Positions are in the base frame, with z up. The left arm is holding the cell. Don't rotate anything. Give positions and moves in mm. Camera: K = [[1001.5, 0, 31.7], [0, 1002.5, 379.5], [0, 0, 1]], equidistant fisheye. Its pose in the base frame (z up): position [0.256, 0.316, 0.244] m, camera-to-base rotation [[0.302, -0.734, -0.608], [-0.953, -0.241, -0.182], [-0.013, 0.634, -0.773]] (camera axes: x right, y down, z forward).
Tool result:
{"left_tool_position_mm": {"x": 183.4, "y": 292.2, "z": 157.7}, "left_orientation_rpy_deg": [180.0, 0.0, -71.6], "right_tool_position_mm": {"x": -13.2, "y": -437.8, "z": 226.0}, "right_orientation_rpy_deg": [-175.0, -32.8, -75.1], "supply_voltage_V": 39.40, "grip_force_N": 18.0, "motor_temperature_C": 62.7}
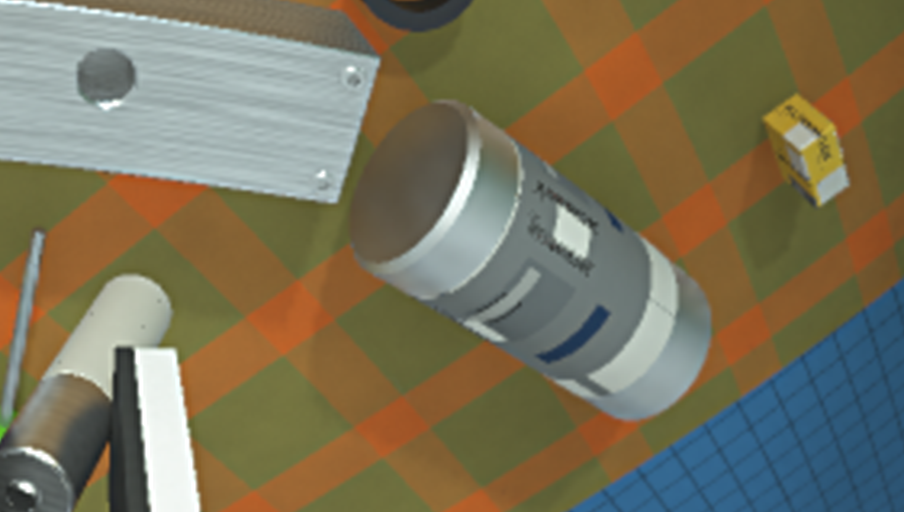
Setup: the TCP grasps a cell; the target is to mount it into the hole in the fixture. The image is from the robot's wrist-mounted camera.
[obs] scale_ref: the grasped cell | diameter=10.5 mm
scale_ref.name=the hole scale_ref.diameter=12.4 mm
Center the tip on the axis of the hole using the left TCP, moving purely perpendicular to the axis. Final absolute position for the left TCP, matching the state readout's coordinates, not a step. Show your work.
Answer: Now at {"x": 183.4, "y": 292.2, "z": 157.7}
Move by {"x": -0.2, "y": -0.3, "z": 0.0}
x: 183.4 - 0.2 = 183.2
y: 292.2 - 0.3 = 291.9
z: 157.7 + 0.0 = 157.7
Final answer: {"x": 183.2, "y": 291.9, "z": 157.7}
